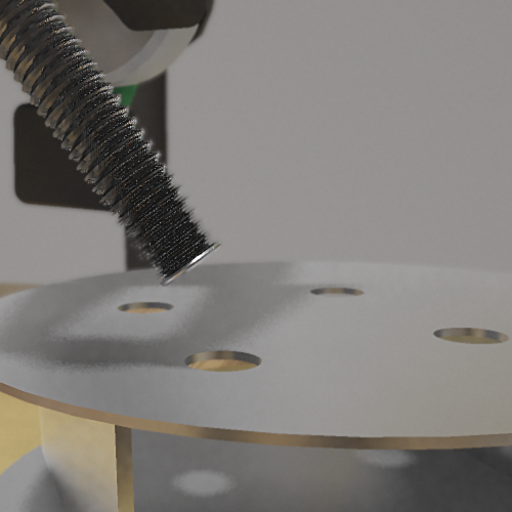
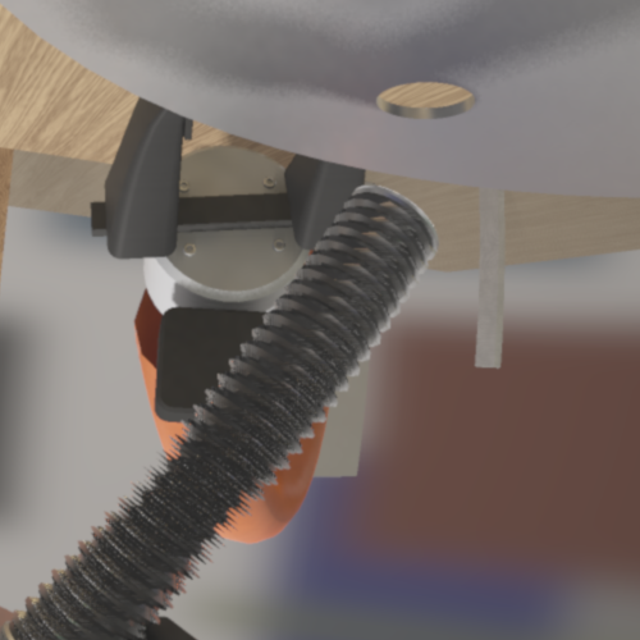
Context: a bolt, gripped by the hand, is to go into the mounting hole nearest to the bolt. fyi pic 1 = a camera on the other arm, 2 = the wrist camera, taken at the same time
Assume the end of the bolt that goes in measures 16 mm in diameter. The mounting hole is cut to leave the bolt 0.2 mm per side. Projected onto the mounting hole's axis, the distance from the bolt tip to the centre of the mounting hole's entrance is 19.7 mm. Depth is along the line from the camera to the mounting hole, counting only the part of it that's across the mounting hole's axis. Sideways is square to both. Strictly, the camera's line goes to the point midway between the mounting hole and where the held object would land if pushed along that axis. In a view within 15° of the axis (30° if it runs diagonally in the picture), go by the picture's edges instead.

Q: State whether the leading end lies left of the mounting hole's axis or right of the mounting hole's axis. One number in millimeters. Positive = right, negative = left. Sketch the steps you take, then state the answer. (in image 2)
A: Leading end at [396, 219], mounting hole at [425, 102]
Gap along the axis ≈ 19.7 mm
Pushed straight in, it lands at [393, 94]
Its miss has a component of 31.6 px left
Scale that way ≈ 6.13 px/mm
Offset = 31.6 / 6.13 = 5.2 mm
Final answer: -5.2
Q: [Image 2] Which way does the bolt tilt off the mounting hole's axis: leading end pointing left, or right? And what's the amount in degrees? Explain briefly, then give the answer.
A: Leading end at [396, 219]
50 mm back along its center line: [191, 498]
If it were straight, that would be at [364, 558]
The difference has a component of 164.0 px left
At about 6.92 px/mm, that's 164.0 / 6.92 = 23.7 mm
Its tail end leans asin(23.7 / 50) = 28° that way, so its leading end points right
Final answer: Right, 28°
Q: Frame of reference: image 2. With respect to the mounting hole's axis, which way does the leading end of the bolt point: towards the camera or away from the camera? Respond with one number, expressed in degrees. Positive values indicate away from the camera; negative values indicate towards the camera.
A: 21
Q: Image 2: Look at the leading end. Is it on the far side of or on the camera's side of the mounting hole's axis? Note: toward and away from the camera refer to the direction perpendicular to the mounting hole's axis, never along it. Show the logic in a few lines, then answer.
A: Image 2: leading end at [396, 219], mounting hole at [425, 102]
Image 1: leading end at [192, 267], mounting hole at [222, 360]
Let g be the gap along the axis, d the offset away from image 2's camera, and s the offset to the right in image 2
s ≈ -5.2 mm
In image 2 it looks 17.2 mm out along the axis: 0.94 g + 0.35 d + 0.01 s = 17.2
In image 1 it looks 19.2 mm out along the axis: 0.96 g - 0.24 d + 0.12 s = 19.2
Solving: g = 19.7 mm, d = -3.7 mm
Final answer: Camera's side
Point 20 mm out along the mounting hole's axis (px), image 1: [222, 266]
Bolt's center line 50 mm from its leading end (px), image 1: [48, 60]
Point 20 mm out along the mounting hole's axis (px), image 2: [429, 227]
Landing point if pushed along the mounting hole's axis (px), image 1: [193, 359]
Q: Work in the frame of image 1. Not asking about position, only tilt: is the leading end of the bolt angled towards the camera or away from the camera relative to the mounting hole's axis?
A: Towards
